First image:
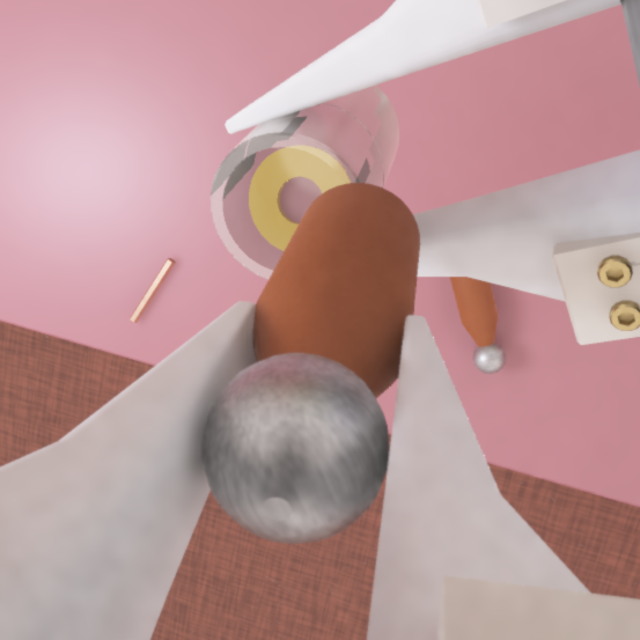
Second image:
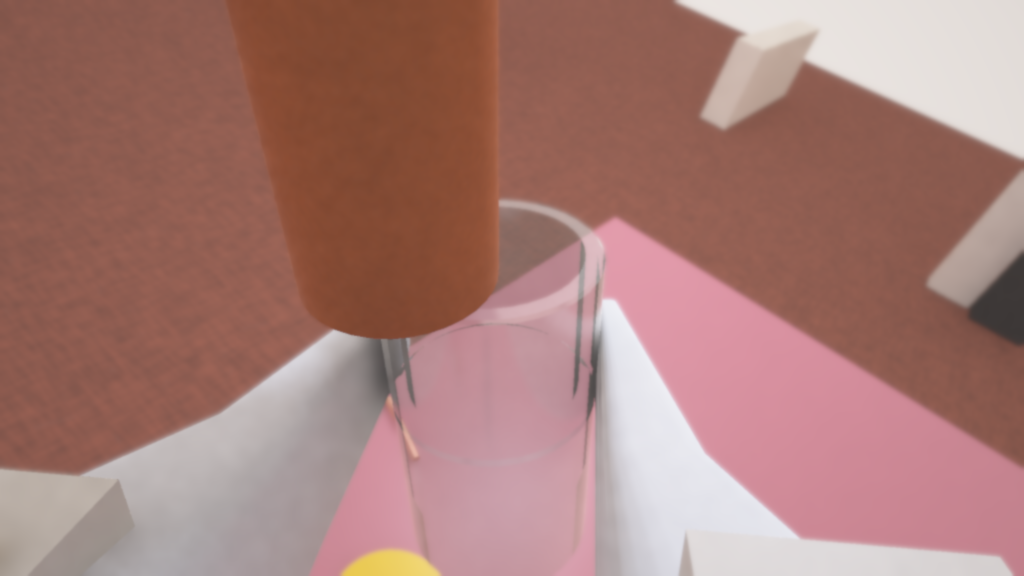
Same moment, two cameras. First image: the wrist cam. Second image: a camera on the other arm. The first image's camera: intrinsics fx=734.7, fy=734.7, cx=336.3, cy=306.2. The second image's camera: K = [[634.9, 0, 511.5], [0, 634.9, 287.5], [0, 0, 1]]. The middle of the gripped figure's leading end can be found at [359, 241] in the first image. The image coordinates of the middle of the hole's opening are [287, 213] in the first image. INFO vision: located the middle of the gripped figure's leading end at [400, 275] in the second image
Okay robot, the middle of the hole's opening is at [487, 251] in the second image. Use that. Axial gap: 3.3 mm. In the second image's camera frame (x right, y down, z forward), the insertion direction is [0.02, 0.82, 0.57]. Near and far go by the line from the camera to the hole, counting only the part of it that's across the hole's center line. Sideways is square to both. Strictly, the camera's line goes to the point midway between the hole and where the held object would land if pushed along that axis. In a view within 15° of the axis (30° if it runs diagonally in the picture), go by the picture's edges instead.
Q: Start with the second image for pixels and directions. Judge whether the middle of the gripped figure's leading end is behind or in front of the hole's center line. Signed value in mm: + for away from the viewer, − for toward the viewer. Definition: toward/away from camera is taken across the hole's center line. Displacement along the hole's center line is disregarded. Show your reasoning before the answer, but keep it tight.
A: The second image: leading end at [400, 275], hole at [487, 251]
The first image: leading end at [359, 241], hole at [287, 213]
Let g be the gap along the axis, d the offset away from the second image's camera, and s the offset to the right in the second image
s ≈ -9.8 mm
In the second image it looks -2.1 mm out along the axis: 0.86 g + 0.51 d + 0.04 s = -2.1
In the first image it looks -2.7 mm out along the axis: 0.44 g + 0.83 d - 0.34 s = -2.7
Solving: g = 3.4 mm, d = -9.1 mm
So: -9.1

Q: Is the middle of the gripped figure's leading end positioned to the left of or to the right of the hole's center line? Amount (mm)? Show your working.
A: Leading end at [400, 275], hole at [487, 251]
Gap along the axis ≈ 3.3 mm
Pushed straight in, it lands at [403, 301]
Its miss has a component of 87.7 px to the left
Scale that way ≈ 9.0 px/mm
Offset = 87.7 / 9.0 = 9.7 mm
So: left, 9.7 mm
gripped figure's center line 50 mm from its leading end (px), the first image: [307, 409]
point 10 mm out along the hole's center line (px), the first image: [272, 236]
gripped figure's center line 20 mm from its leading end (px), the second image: [376, 82]
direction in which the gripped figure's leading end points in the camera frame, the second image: [-0.01, 0.79, 0.62]
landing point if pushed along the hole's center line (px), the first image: [362, 233]
